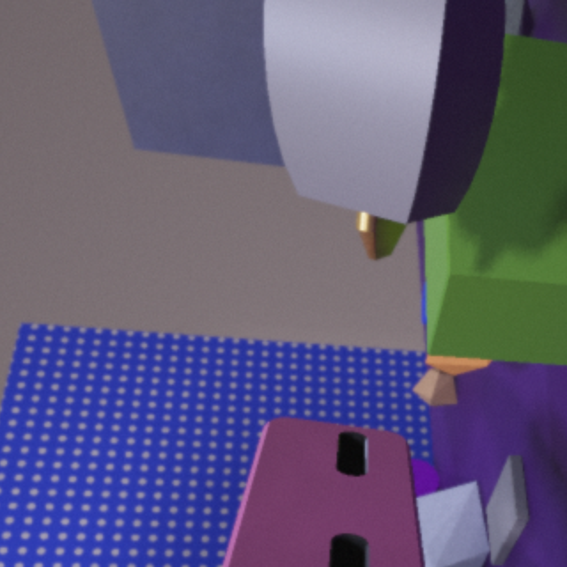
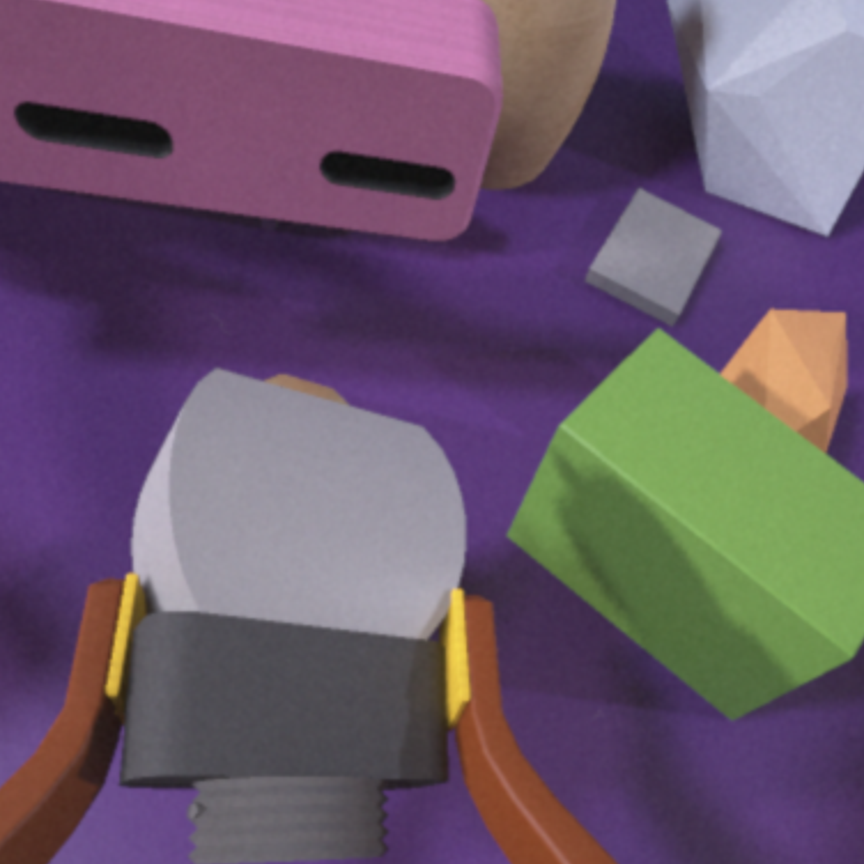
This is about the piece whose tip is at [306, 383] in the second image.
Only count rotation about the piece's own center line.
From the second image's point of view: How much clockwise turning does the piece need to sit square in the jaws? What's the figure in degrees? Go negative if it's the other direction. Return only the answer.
-20

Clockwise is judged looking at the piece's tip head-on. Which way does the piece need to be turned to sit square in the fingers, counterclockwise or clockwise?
clockwise
